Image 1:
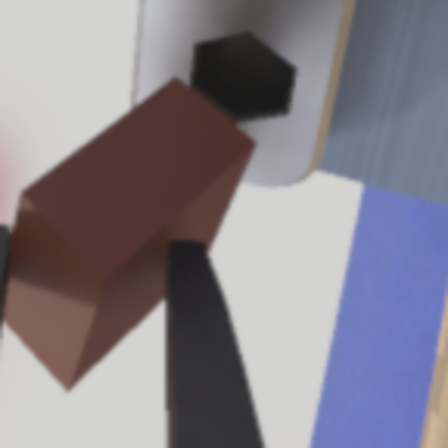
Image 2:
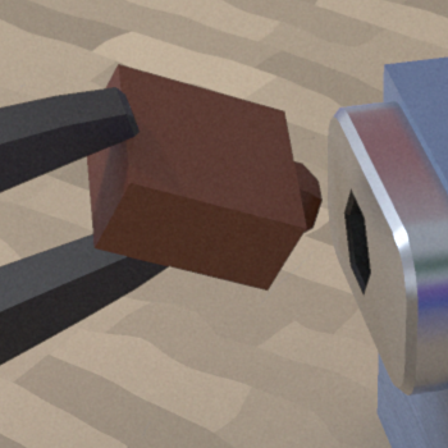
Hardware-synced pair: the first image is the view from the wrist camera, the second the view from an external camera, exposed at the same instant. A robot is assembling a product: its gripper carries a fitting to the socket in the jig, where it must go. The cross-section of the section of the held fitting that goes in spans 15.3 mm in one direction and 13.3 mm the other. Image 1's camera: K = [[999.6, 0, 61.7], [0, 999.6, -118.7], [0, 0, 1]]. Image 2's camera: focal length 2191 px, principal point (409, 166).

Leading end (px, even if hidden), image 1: (217, 149)
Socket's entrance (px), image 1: (241, 79)
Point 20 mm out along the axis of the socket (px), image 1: (214, 161)
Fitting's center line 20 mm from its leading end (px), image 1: (137, 217)
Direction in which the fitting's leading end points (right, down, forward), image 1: [0.70, -0.35, 0.62]
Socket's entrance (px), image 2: (357, 242)
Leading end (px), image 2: (309, 208)
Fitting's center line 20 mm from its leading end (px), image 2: (210, 181)
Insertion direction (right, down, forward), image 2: [0.96, -0.13, 0.24]
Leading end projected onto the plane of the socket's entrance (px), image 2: (343, 203)
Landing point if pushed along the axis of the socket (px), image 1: (225, 124)
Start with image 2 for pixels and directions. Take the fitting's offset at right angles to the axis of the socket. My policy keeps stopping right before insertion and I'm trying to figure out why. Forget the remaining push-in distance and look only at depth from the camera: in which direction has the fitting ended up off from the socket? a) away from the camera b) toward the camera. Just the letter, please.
a
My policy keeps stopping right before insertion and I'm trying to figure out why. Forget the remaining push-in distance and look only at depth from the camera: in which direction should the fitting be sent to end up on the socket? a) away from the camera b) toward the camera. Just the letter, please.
b
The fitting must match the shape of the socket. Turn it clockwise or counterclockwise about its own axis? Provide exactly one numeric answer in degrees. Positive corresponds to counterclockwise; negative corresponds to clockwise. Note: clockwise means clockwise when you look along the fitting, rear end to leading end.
11.0
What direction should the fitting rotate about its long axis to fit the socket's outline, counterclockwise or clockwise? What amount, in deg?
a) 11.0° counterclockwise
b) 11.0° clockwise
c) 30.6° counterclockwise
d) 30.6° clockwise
a
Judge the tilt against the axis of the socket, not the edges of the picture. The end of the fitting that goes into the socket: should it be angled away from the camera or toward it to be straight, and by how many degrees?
Toward the camera, 13.1°
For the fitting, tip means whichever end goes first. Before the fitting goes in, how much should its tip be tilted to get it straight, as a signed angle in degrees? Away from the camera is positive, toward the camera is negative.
-13.1°
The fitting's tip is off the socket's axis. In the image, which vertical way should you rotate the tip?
Up
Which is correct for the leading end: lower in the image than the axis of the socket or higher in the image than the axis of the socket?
Higher
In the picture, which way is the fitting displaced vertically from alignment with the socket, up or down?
Up
